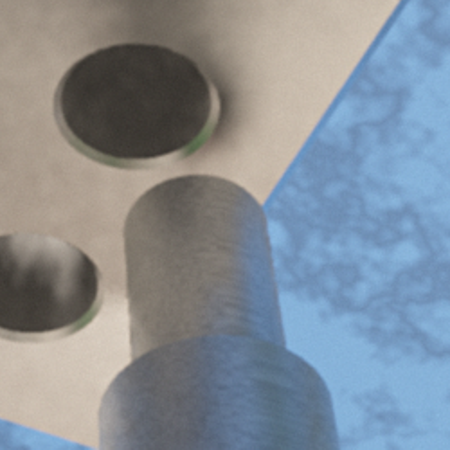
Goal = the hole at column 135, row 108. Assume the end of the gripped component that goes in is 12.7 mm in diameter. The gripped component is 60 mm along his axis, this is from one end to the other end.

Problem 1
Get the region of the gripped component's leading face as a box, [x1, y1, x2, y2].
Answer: [126, 174, 263, 274]

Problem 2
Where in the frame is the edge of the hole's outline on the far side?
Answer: [138, 164]

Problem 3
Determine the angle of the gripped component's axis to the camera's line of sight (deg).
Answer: 45°

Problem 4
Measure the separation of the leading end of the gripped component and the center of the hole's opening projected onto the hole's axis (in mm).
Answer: 7.2 mm

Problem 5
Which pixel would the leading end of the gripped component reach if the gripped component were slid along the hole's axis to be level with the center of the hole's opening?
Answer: [192, 168]

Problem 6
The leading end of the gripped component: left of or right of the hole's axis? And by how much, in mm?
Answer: right, 5.0 mm

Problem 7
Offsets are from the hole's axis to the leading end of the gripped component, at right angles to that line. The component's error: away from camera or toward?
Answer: Away from the camera.

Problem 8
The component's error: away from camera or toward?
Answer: Away from the camera.

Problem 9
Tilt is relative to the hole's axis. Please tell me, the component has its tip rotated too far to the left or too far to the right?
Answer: Too far to the left.

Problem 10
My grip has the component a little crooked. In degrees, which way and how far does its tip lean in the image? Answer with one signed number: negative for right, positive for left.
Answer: 2°
